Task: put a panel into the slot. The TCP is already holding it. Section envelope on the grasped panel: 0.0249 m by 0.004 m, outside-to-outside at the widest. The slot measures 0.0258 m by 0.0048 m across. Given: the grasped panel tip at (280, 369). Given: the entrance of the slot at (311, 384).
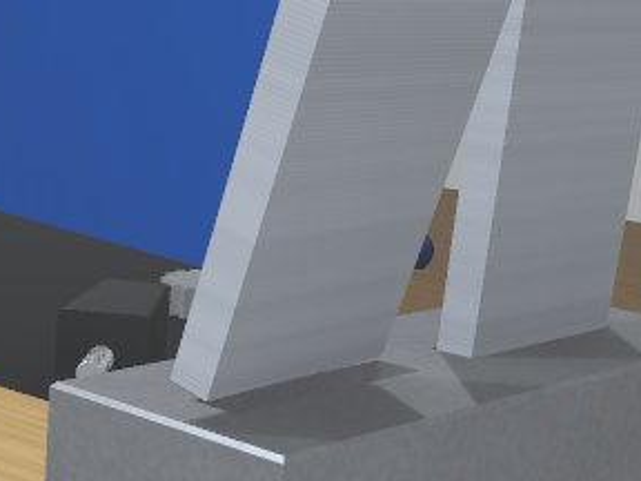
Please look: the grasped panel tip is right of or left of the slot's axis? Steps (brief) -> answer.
Bottom at (280, 369), slot at (311, 384)
Gap along the axis ≈ 2.8 mm
Pushed straight in, it lands at (277, 400)
Its miss has a component of 31.7 px left
Scale that way ≈ 11.62 px/mm
Offset = 31.7 / 11.62 = 2.7 mm
So: left

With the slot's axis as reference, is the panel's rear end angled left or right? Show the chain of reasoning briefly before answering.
Bottom at (280, 369)
20 mm back along its center line: (356, 141)
If it were straight, that would be at (305, 128)
The difference has a component of 51.4 px right
At about 12.83 px/mm, that's 51.4 / 12.83 = 4.0 mm
Its rear end leans asin(4.0 / 20) = 12° that way, so its bottom points left
So: right

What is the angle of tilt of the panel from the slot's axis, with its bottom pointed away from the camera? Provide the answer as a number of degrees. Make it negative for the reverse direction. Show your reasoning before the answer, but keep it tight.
If it were straight, the panel would be seen about 76° from end-on
It's seen about 69° from end-on
Its rear end leans 76 - 69 = 7° towards the camera, so its bottom points away from the camera
So: 7

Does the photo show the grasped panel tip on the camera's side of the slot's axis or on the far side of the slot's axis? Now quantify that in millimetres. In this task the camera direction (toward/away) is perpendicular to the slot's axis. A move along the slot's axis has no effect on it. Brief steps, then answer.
Bottom at (280, 369), slot at (311, 384)
Gap along the axis ≈ 2.8 mm
Pushed straight in, it lands at (277, 400)
Its miss has a component of 18.4 px towards the camera
Scale that way ≈ 2.92 px/mm
Offset = 18.4 / 2.92 = 6.3 mm
So: camera's side, 6.3 mm

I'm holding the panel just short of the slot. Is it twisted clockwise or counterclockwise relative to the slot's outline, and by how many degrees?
Counterclockwise, 4 degrees.

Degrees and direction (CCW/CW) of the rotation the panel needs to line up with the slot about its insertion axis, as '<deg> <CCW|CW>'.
4 CW
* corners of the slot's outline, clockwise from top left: (192, 400), (377, 359), (420, 370), (234, 413)
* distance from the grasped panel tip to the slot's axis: 6.9 mm
